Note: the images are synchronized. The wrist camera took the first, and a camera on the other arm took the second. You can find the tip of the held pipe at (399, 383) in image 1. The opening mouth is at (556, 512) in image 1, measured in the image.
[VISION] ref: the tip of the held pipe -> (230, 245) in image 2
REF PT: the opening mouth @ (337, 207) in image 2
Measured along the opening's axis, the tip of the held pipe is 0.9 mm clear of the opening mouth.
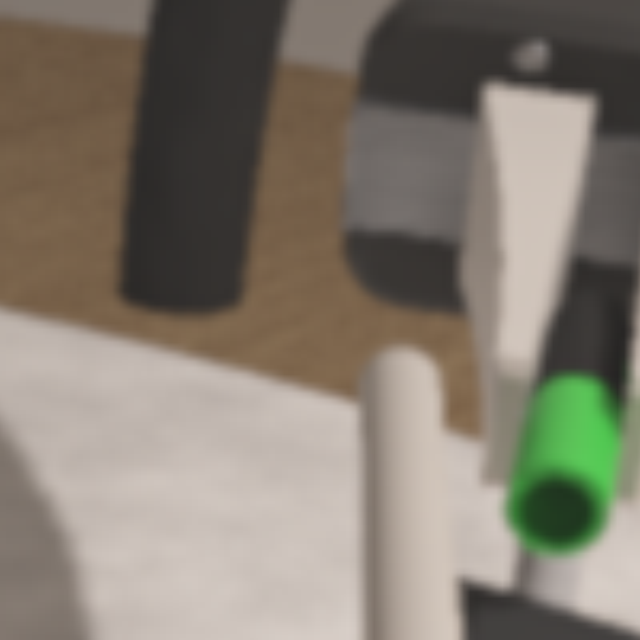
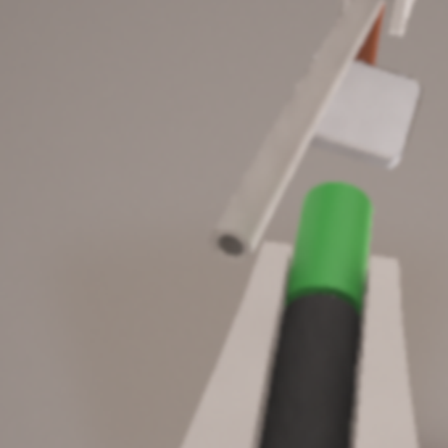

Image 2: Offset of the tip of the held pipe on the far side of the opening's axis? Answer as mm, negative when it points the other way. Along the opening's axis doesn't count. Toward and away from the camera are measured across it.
15.8

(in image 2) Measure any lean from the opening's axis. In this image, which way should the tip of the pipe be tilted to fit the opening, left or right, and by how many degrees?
Right, 9.9 degrees

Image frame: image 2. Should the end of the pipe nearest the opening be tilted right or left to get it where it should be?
right

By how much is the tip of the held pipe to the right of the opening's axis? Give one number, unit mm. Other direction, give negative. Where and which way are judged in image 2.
-17.5

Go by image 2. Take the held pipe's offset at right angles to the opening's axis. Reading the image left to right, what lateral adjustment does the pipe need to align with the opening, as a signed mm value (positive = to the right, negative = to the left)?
+17.5 mm
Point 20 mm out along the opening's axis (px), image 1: (539, 600)
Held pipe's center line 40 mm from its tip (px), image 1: (408, 575)
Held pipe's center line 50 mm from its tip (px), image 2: (309, 101)
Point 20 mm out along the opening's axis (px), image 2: (347, 139)
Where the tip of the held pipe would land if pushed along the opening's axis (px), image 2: (229, 248)
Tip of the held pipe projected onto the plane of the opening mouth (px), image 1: (400, 379)

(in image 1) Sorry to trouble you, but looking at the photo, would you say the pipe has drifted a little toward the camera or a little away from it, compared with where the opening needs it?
toward

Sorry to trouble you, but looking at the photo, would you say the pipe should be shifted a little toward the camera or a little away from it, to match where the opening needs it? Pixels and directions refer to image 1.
away
